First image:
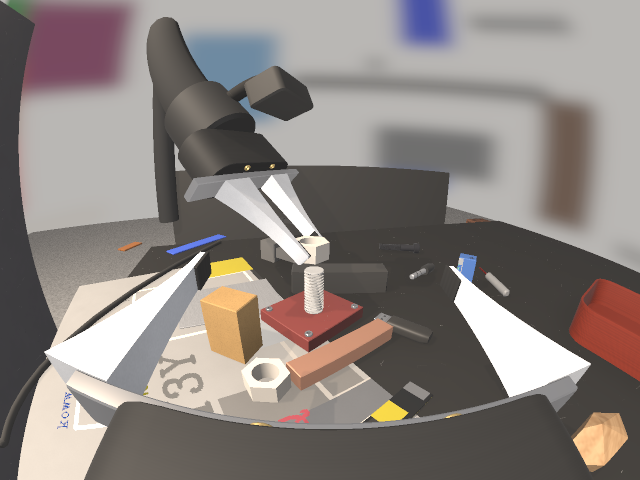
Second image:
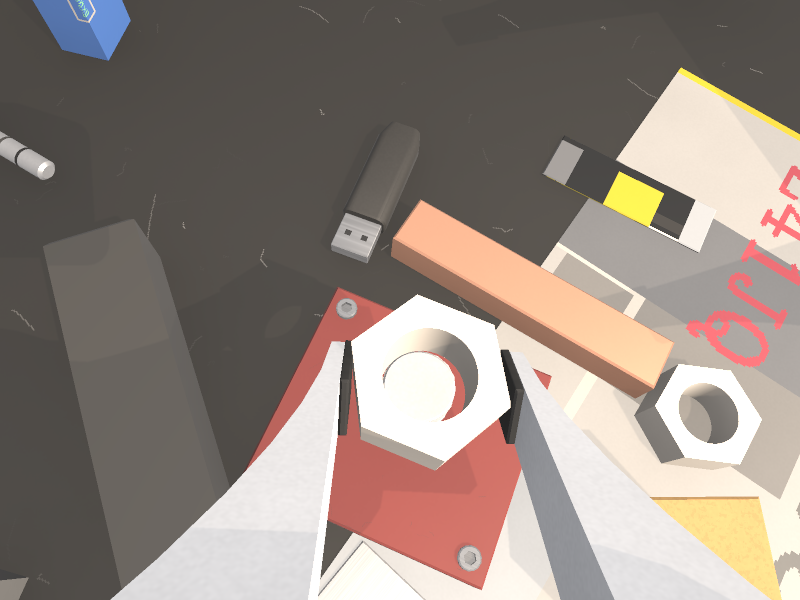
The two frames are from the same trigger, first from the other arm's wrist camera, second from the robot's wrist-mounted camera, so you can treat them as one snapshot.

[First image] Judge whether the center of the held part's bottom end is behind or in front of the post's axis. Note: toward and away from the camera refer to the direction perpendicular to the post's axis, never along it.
Behind
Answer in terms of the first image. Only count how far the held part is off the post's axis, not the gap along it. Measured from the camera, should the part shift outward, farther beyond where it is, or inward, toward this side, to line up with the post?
Inward
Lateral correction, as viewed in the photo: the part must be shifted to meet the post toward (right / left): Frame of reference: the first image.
Right
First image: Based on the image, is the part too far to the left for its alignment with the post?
Yes
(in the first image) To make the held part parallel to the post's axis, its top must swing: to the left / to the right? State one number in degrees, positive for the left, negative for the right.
0.0
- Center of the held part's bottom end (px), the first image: (310, 257)
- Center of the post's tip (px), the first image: (314, 269)
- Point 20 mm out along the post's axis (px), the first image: (314, 245)
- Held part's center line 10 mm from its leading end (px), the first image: (310, 245)
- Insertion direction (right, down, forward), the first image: [-0.02, 0.96, 0.29]
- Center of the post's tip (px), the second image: (419, 385)
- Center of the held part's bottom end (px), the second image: (422, 392)
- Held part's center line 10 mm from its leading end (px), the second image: (428, 379)
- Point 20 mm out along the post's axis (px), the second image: (430, 358)
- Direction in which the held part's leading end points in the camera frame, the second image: [-0.07, 0.37, 0.93]
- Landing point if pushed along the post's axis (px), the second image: (417, 402)
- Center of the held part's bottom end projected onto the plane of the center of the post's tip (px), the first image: (310, 268)
